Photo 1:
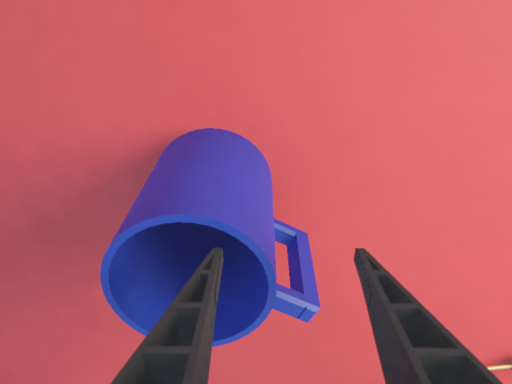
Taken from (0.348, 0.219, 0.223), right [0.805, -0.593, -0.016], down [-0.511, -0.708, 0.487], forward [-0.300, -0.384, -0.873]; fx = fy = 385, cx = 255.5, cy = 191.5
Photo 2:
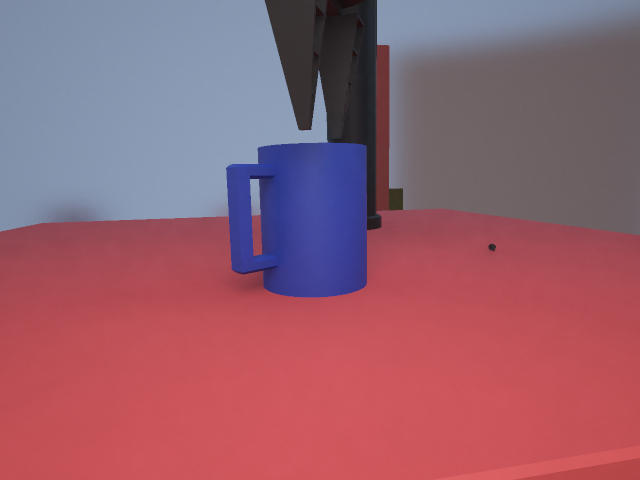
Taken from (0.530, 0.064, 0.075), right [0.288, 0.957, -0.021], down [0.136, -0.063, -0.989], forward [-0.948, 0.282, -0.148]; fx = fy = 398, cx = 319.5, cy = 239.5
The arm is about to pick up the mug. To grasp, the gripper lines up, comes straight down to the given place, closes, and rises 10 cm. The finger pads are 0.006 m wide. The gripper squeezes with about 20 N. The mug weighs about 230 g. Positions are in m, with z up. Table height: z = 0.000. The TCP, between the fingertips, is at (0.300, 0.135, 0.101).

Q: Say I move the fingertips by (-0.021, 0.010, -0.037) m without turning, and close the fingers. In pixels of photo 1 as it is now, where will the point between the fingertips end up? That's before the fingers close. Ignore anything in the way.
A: (237, 213)

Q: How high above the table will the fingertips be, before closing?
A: 0.064 m

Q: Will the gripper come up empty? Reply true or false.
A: false
